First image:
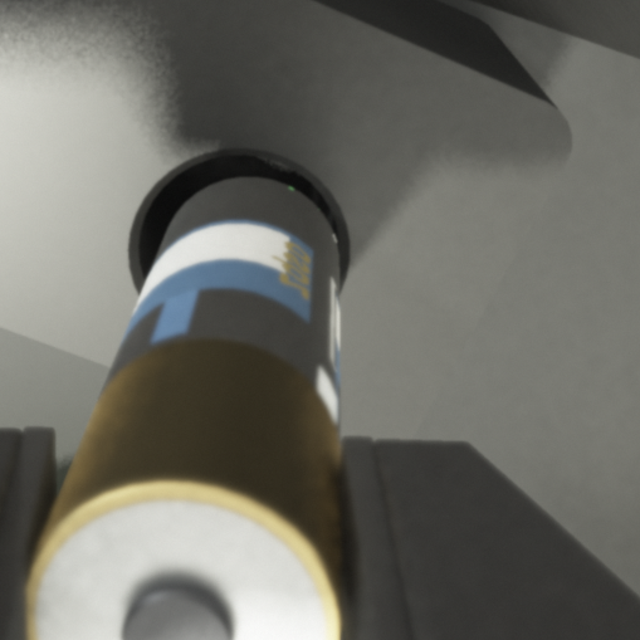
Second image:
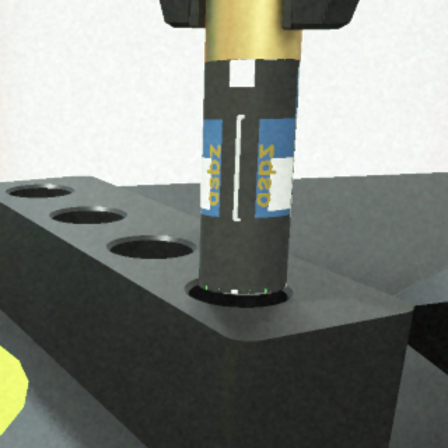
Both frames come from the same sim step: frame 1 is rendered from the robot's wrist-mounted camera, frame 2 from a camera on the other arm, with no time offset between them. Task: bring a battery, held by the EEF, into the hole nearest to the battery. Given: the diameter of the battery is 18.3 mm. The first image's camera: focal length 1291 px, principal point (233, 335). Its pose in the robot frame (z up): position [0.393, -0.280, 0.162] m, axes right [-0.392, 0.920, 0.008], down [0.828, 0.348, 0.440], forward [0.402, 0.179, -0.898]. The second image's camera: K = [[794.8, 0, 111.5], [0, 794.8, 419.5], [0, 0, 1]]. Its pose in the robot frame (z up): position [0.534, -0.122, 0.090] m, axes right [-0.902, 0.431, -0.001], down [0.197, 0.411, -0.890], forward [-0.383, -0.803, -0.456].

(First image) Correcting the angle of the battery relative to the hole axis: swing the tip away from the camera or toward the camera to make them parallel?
toward

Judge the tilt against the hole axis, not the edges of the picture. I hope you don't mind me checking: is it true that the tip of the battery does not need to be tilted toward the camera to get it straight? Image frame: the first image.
No

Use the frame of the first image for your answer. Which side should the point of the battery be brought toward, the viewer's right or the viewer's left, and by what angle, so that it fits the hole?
The viewer's left, 5°

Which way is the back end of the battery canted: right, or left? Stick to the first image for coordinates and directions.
It's canted left.
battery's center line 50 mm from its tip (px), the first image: (204, 499)
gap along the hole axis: 1.1 mm
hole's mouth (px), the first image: (239, 255)
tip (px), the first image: (250, 262)
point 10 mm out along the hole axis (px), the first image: (240, 294)
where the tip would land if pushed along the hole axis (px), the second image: (241, 291)

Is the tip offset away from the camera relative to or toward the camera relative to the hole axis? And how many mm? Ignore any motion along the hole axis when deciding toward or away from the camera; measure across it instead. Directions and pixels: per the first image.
away, 0.4 mm
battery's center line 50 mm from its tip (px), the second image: (253, 24)
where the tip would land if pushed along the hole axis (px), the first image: (250, 258)

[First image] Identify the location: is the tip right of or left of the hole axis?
right

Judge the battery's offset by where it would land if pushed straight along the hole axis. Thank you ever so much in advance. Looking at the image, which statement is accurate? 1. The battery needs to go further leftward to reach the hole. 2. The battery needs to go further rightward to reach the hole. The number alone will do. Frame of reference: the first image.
1
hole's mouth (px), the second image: (238, 290)
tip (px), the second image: (242, 286)
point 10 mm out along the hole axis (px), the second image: (241, 243)

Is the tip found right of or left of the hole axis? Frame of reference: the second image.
right

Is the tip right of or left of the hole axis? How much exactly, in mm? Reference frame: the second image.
right, 0.8 mm
